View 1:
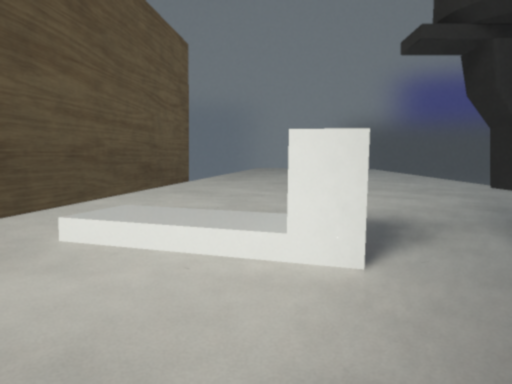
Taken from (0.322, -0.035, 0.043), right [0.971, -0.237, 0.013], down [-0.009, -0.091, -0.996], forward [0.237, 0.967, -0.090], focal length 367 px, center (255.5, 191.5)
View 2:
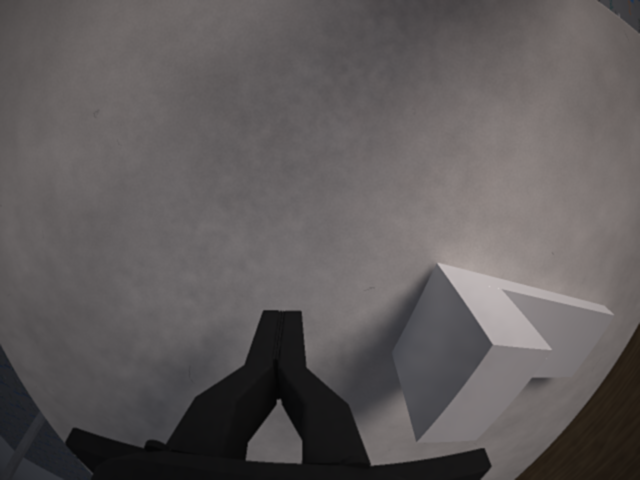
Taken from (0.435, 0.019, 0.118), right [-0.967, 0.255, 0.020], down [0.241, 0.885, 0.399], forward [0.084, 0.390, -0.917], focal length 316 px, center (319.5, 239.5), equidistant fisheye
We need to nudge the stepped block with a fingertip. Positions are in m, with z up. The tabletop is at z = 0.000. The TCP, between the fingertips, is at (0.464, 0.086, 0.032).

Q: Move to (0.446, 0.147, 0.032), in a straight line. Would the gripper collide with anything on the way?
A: No

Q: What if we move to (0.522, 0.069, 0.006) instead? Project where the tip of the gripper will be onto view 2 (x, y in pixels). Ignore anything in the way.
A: (156, 285)

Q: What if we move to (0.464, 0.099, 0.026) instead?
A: (294, 347)
